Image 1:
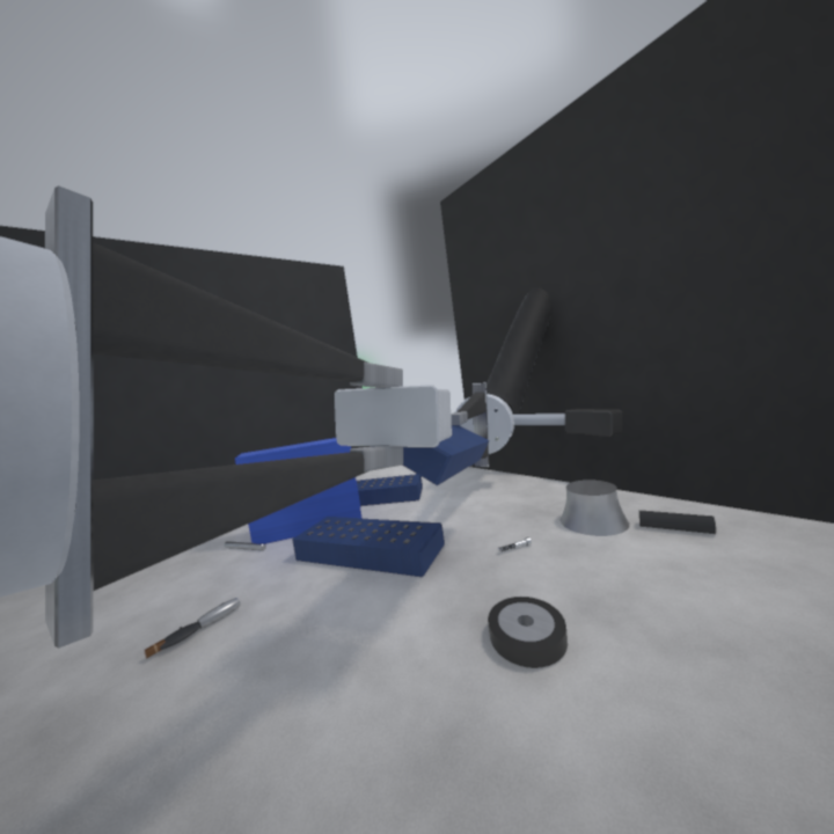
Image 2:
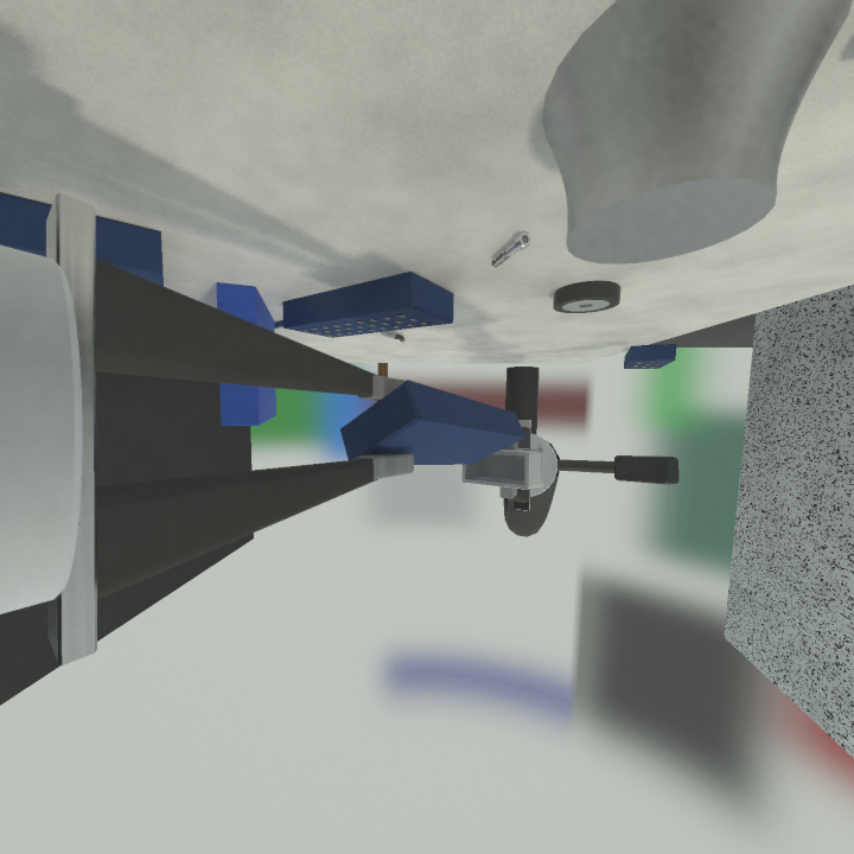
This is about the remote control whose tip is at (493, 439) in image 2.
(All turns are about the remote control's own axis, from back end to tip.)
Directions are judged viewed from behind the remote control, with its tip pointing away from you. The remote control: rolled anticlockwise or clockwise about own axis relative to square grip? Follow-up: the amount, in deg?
anticlockwise, 27°

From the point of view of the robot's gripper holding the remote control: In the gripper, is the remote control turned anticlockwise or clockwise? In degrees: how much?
anticlockwise, 27°

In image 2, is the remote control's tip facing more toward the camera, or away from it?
away

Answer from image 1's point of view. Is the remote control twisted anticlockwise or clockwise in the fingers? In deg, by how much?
clockwise, 27°

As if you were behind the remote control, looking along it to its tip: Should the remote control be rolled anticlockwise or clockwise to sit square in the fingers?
clockwise
